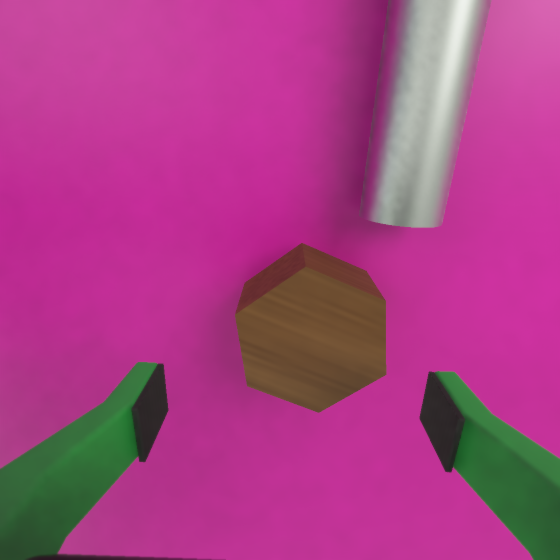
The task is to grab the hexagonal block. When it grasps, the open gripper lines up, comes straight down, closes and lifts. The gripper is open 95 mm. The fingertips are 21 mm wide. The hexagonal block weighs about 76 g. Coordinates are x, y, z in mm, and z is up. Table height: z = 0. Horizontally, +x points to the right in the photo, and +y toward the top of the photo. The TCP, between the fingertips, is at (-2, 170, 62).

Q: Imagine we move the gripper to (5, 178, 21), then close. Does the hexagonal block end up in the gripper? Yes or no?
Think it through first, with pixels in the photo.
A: Open fingertips: (206, 318) and (408, 324)
Their height above the table: 21 mm
Way in: clear.
The fingers overlap it by 16 mm from their tips.
Width at the pads: 65 mm
Once gripped, the pads press on it about 5° from head-on.
Weight: about 76 g
Center of mass: (310, 325), 3 mm horizontally from the middle of where it's gripped
The pads can hold that.
Answer: Yes

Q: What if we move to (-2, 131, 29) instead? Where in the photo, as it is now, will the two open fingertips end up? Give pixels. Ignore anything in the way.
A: (196, 410) and (387, 416)

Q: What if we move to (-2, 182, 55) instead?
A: (168, 348) and (421, 356)
